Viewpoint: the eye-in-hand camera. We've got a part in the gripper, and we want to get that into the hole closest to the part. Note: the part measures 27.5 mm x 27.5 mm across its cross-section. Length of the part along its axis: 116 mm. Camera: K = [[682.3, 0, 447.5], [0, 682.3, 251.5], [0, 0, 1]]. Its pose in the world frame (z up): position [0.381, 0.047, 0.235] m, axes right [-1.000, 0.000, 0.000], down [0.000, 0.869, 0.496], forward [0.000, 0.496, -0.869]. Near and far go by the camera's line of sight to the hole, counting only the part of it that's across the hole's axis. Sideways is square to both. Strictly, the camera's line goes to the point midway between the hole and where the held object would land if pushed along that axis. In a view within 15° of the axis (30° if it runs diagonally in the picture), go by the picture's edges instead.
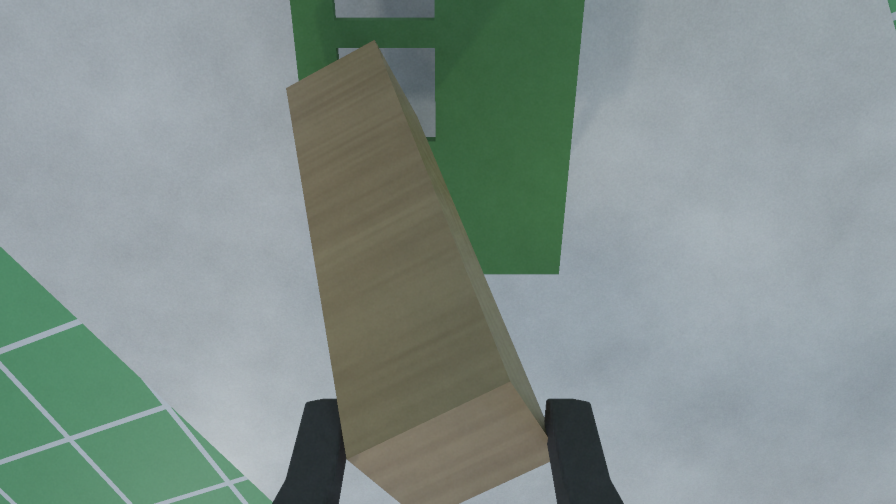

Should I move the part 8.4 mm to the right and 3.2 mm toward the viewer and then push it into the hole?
Not yet. Swing the part's tail end 18° to the left and 7° toward the viewer, pivoting on its leading end. Turn it 25° clockwise, as seen from its tail end. Then make that move, and push it straight in.
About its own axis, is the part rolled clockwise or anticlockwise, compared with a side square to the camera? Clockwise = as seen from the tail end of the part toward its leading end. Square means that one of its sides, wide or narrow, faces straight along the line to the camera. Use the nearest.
Anticlockwise
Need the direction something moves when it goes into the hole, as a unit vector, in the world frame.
[0.00, 0.00, -1.00]
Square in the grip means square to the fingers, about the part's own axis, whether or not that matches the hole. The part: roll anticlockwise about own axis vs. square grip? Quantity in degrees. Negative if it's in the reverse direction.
23
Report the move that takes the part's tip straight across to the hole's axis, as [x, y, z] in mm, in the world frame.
[-9.0, 0.0, 0.0]
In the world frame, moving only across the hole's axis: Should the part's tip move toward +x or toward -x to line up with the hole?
-x
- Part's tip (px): (354, 102)
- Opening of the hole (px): (387, 96)
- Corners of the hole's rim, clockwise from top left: (335, 47), (434, 47), (435, 141), (343, 141)
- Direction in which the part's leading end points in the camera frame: [-0.25, -0.65, 0.71]
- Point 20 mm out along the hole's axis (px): (381, 118)
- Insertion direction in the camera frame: [0.00, -0.50, 0.87]
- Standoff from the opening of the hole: 6.1 mm
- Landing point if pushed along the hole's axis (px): (356, 96)
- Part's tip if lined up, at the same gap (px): (385, 102)
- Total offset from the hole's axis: 9.0 mm
